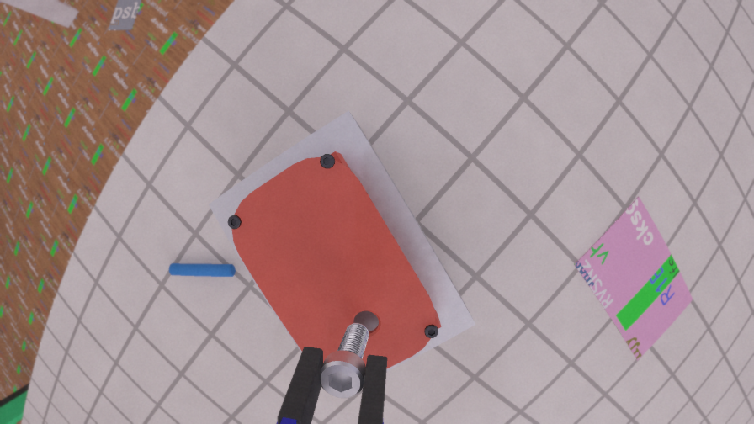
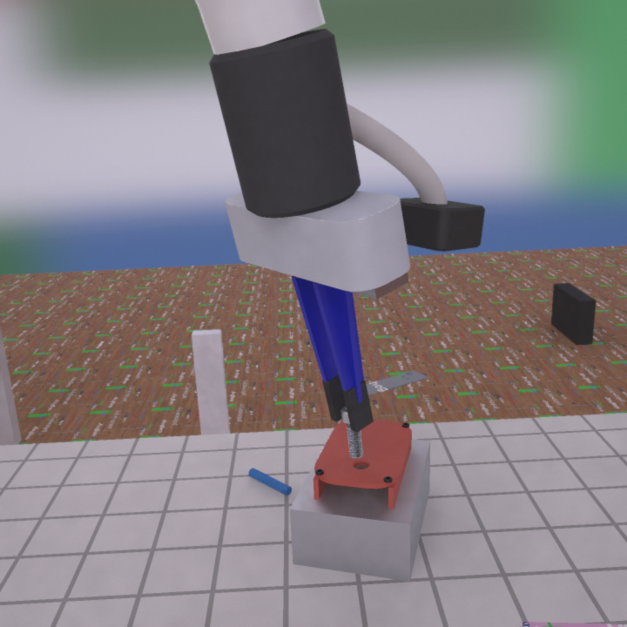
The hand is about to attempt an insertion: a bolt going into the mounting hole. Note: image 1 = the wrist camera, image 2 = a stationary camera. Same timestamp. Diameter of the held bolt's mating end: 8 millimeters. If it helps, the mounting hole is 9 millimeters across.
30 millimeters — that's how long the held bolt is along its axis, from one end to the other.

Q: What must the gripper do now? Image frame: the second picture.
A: Swing the bolt's tail end 4.0 degrees to the right, pivoting on its tip. Move the bolt 2.7 mm to the right and 0.8 mm toward the viewer. Then guide it straight in.
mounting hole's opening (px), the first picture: (365, 323)
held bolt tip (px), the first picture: (357, 332)
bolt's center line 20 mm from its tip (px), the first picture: (346, 362)
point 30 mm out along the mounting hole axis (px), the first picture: (357, 364)
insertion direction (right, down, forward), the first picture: [0.05, -0.10, 0.99]
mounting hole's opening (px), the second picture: (361, 464)
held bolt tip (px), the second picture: (356, 455)
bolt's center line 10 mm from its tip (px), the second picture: (354, 440)
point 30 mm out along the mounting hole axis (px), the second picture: (360, 418)
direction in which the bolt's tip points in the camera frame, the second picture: [0.11, 0.95, 0.28]
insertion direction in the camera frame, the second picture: [0.04, 0.95, 0.30]
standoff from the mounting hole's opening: 5.6 mm
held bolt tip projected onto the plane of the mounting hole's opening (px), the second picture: (356, 464)
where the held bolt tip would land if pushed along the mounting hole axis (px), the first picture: (359, 326)
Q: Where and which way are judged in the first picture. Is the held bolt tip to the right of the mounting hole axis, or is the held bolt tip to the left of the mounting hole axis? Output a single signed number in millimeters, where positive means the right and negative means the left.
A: -2.1
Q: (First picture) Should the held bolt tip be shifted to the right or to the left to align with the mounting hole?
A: right
